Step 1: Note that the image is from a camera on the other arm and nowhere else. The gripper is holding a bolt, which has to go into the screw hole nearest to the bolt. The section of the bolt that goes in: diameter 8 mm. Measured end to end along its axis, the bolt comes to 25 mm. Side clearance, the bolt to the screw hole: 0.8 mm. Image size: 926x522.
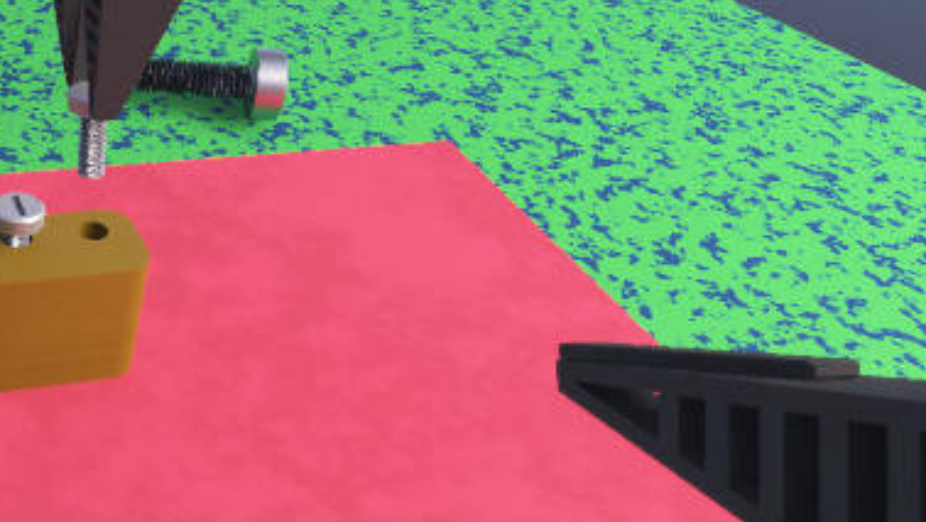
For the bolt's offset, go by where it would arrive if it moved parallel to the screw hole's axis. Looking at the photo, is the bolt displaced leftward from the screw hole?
Yes
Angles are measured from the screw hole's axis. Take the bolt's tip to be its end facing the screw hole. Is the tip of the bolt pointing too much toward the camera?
Yes
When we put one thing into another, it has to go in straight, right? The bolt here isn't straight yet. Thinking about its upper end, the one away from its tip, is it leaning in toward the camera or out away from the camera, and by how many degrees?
Out away from the camera, 7 degrees.
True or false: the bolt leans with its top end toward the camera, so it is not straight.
False
